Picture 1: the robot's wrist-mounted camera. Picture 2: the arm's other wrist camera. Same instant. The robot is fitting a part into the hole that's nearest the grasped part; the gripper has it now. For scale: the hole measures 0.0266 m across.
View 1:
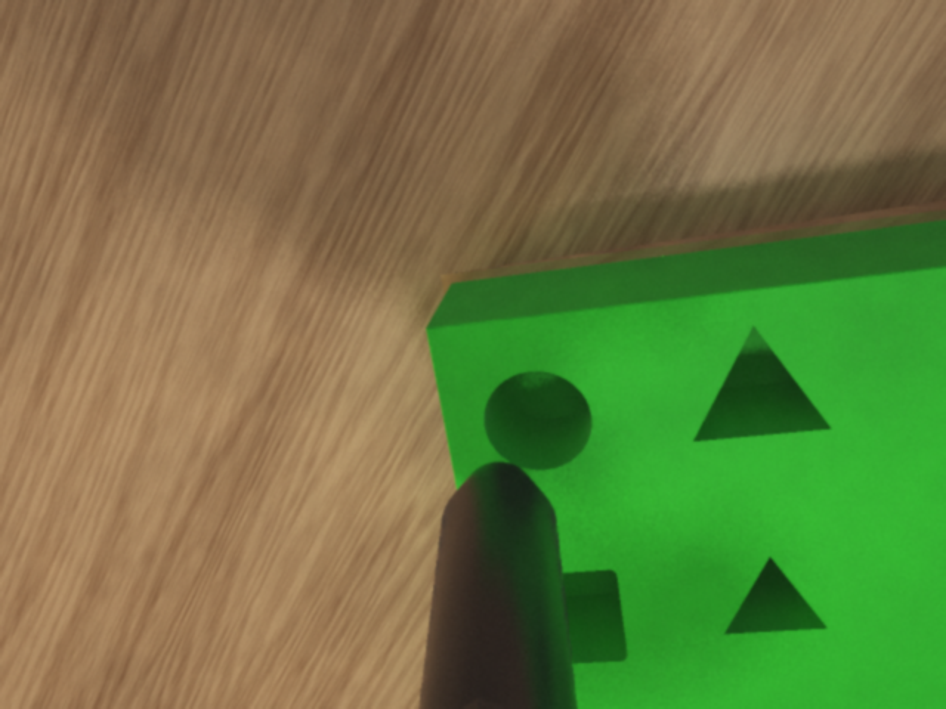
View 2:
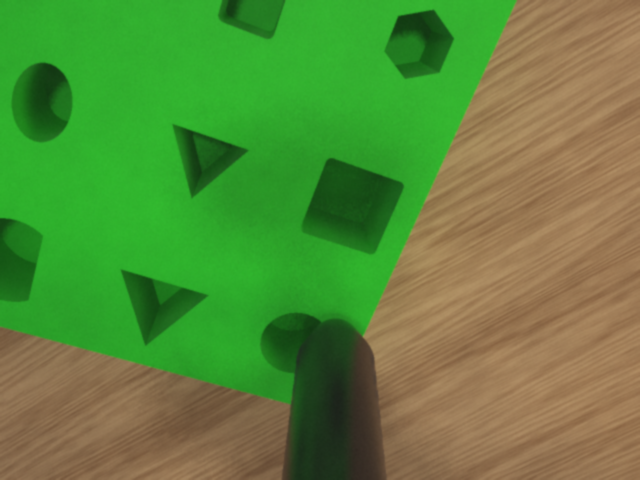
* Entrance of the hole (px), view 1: [537, 421]
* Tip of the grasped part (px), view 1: [499, 493]
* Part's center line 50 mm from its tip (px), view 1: [498, 620]
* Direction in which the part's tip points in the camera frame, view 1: [0.03, -0.34, 0.94]
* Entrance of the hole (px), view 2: [295, 343]
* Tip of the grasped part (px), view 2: [335, 339]
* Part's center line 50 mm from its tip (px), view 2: [334, 427]
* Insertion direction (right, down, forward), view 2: [-0.06, -0.38, 0.92]
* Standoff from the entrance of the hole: 0.011 m
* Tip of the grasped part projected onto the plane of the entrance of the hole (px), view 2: [333, 323]
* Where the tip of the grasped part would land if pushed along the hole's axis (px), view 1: [504, 471]
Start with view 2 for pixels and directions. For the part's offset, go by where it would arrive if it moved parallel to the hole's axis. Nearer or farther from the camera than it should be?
nearer
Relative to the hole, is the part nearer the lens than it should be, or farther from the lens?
Nearer
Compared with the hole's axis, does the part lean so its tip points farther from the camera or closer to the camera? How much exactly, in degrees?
Farther, 3°
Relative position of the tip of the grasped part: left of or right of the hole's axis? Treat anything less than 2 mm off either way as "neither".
Right
